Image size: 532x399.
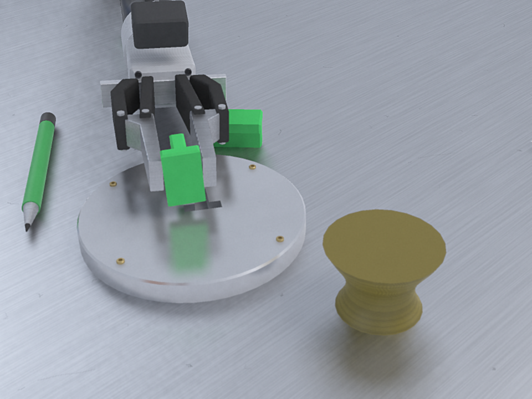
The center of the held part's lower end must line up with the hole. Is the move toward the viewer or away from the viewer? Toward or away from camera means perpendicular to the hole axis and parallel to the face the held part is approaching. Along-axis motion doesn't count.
Away

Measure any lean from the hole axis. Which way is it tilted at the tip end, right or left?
right

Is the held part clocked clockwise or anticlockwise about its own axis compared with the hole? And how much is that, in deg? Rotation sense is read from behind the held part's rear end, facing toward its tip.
1° clockwise
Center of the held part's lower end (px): (185, 194)
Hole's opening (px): (200, 199)
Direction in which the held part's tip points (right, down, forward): [0.05, 0.81, 0.59]
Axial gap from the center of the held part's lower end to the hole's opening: 0.7 cm
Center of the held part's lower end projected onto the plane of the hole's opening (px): (186, 204)
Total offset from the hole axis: 1.0 cm
